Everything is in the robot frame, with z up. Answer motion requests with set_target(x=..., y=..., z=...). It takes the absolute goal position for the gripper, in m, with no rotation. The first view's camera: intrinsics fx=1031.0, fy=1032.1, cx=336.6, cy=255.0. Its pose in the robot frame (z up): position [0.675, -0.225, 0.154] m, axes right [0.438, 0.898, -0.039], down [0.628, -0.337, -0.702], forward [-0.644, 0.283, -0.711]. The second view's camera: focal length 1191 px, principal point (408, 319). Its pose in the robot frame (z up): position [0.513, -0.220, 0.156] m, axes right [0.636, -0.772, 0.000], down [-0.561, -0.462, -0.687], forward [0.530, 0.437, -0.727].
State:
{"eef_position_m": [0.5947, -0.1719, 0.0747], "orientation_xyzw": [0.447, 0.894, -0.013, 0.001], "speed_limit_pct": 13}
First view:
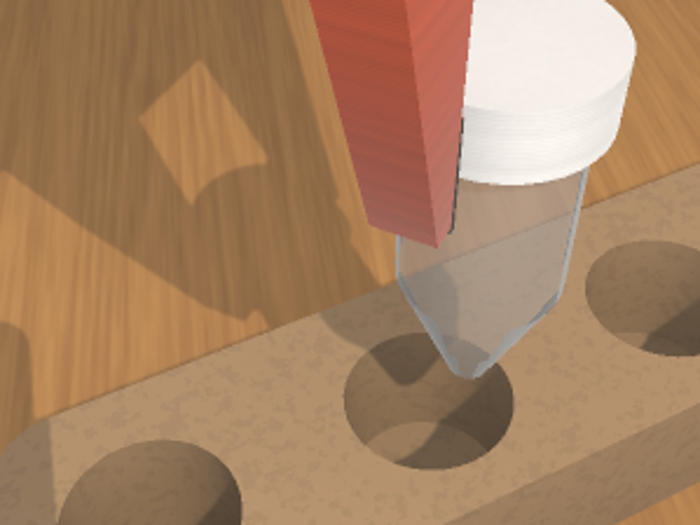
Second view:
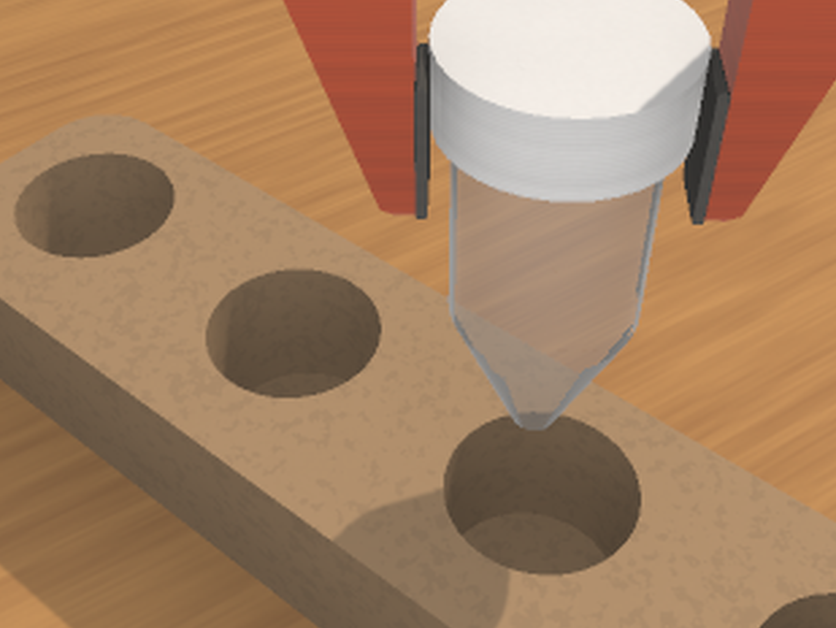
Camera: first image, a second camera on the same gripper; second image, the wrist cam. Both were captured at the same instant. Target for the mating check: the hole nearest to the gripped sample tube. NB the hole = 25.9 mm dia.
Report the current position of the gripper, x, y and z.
[0.5947, -0.1719, 0.0747]
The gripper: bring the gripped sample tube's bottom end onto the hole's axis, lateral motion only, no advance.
set_target(x=0.5915, y=-0.1764, z=0.0747)
